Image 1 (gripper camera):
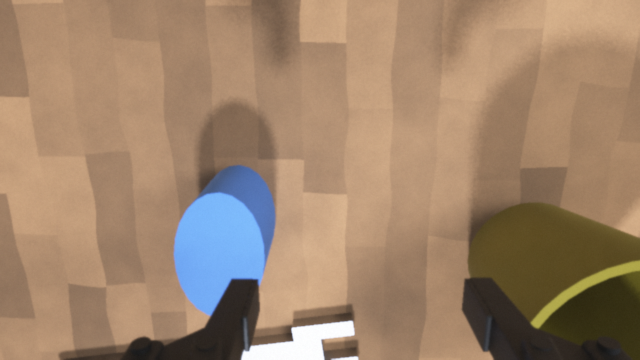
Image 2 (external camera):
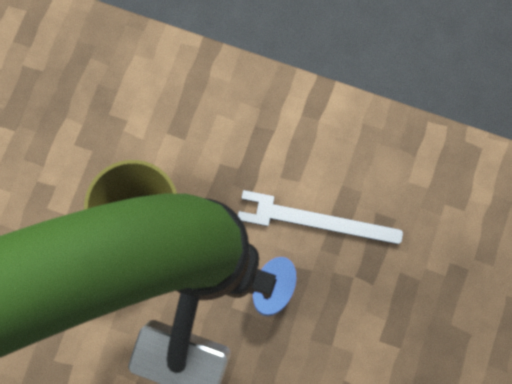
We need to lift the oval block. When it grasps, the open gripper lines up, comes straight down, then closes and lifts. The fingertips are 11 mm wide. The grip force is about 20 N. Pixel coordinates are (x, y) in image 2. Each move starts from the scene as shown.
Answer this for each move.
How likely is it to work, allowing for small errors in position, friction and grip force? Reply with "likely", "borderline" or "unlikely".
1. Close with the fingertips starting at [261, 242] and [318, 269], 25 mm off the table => unlikely
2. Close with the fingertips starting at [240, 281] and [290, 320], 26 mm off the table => likely
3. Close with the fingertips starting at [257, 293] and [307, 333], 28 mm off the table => unlikely
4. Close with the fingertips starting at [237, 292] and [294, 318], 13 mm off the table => borderline
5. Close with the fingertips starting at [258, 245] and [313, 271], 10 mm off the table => unlikely
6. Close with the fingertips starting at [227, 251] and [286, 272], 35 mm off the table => unlikely
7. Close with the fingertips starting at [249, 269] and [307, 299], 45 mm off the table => unlikely
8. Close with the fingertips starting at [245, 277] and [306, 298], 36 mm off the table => likely
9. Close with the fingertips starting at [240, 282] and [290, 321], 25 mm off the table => likely
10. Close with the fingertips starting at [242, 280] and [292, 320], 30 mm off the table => likely
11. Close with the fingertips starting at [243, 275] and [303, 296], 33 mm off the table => likely
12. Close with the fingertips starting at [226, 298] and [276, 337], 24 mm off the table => unlikely
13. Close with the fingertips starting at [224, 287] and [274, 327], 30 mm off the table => unlikely
